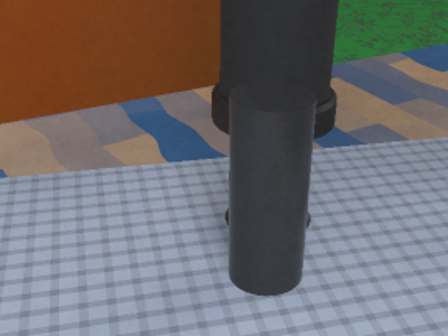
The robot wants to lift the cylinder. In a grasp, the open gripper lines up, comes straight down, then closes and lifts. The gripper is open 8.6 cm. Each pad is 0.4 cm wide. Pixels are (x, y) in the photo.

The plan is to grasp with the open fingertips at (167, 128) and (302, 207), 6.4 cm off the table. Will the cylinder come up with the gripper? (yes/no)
no
